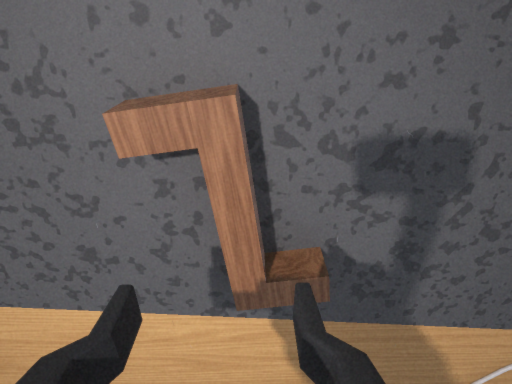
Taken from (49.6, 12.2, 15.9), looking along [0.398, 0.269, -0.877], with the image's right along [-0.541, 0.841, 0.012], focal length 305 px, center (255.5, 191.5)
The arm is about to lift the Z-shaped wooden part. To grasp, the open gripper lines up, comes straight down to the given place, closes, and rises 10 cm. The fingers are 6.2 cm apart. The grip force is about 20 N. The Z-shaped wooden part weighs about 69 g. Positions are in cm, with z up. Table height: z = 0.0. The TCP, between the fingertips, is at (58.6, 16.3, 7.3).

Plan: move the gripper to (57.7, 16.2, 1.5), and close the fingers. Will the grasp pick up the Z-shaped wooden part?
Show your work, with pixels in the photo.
Open fingertips: (178, 209) and (290, 208)
Their height above the table: 1.5 cm
Way in: clear.
The fingers overlap it by 1.2 cm from their tips.
Width at the pads: 2.2 cm
Once gripped, the pads press on it head-on.
Weight: about 69 g
Center of mass: (237, 210), 0.2 cm horizontally from the middle of where it's gripped
The pads can hold that.
Answer: Yes.

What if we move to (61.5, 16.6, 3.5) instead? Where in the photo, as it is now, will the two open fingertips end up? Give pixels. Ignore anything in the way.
(146, 281) and (259, 279)

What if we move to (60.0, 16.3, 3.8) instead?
(149, 266) and (269, 265)
